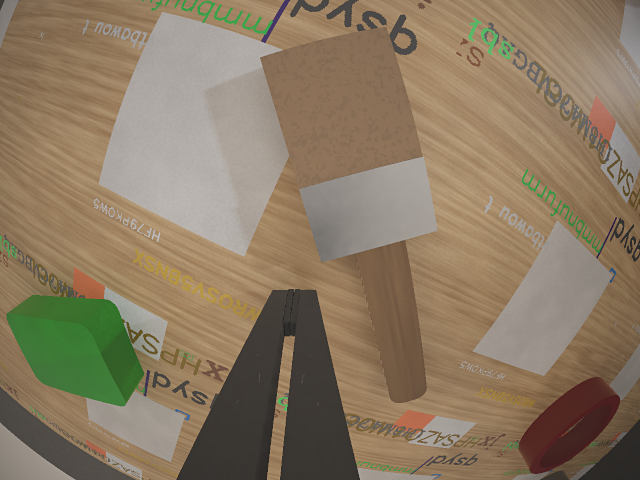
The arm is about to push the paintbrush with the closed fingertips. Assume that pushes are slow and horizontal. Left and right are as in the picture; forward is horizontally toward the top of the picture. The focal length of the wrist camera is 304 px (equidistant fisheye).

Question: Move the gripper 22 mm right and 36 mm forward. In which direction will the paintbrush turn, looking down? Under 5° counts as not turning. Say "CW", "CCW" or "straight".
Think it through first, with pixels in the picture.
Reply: The push goes from [294, 295] to [353, 202].
In the picture, it goes mostly up.
The center of mass is at [373, 224].
The push's line passes left of the center of mass.
Pushing up, left of the center of mass, turns it clockwise.
Answer: CW
